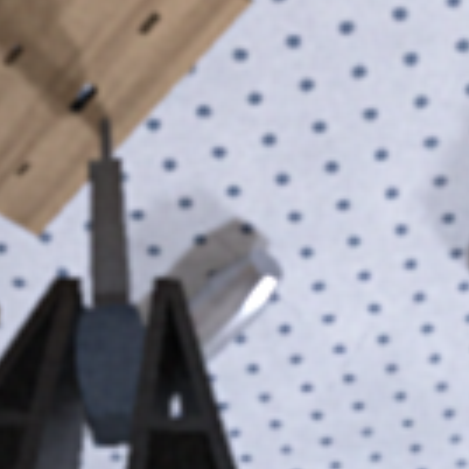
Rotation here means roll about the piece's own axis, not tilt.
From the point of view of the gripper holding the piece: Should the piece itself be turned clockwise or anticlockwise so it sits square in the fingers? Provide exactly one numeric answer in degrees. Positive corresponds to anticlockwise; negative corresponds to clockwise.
0
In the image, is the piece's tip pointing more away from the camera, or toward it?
away
